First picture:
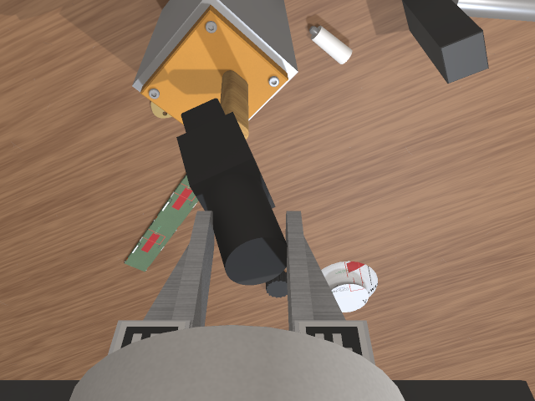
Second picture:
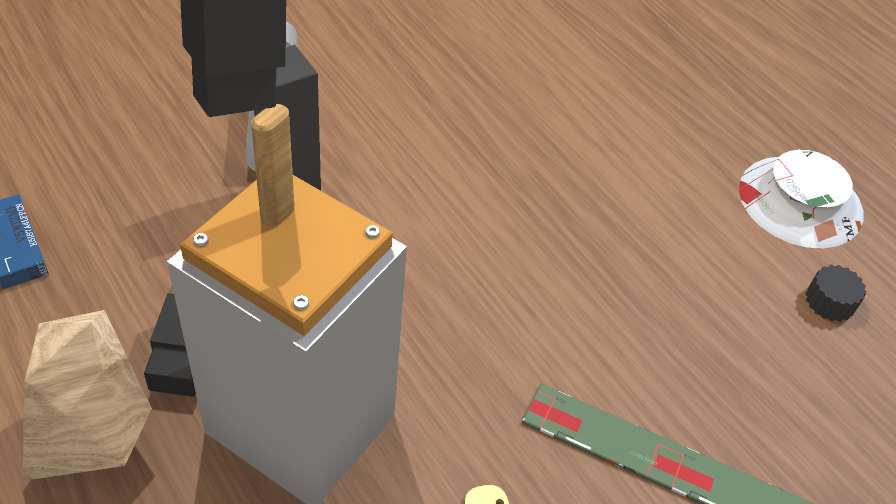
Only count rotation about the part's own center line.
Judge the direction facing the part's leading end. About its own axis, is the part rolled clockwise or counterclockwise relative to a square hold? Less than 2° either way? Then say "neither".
clockwise

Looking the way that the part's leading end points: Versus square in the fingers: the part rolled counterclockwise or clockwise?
counterclockwise

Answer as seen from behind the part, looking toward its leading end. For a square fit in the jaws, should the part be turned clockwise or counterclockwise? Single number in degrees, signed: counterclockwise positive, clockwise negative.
-18.3
